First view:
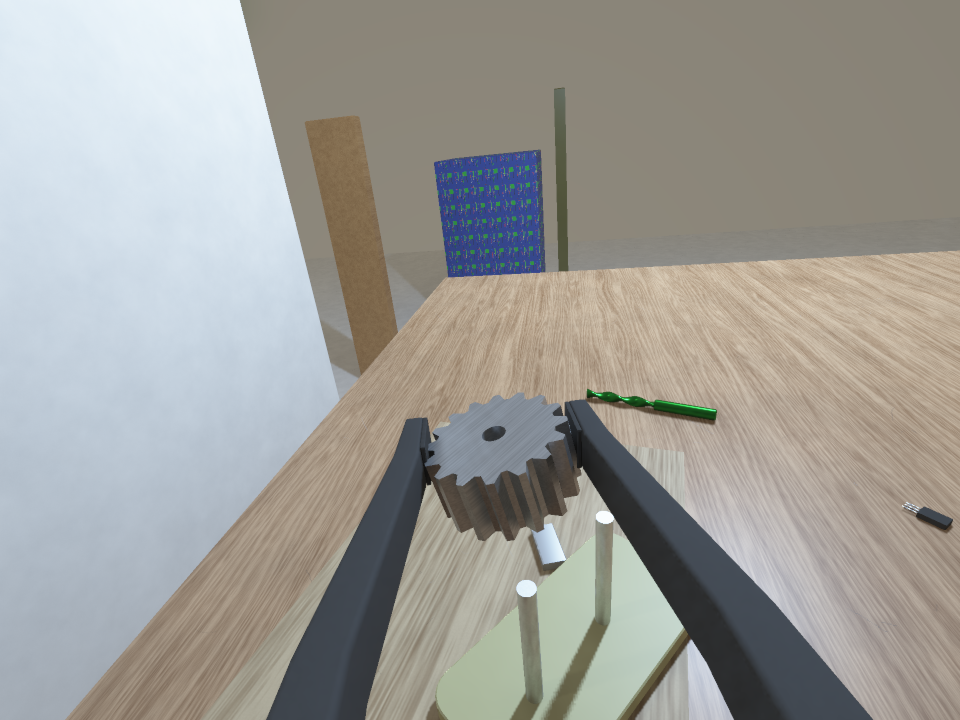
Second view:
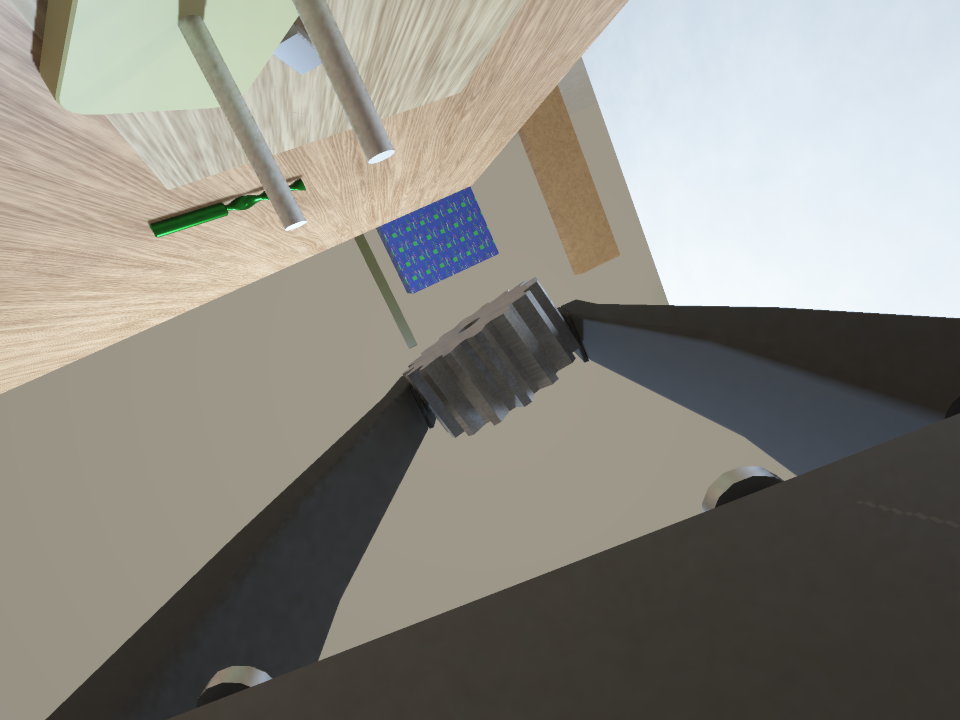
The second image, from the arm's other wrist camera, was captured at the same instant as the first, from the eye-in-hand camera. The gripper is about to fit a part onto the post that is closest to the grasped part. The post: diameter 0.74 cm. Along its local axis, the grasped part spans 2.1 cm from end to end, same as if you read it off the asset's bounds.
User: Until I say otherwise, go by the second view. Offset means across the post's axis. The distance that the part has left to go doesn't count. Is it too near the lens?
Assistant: Yes

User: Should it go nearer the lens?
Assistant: No

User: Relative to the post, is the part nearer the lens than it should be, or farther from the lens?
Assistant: Nearer

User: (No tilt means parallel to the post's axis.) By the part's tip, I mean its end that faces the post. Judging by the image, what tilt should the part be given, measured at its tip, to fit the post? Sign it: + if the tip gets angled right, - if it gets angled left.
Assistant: 11°

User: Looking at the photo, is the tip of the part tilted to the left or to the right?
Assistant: To the left.

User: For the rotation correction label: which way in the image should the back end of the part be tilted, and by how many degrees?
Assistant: Left, 11°

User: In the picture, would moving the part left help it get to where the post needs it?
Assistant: Yes
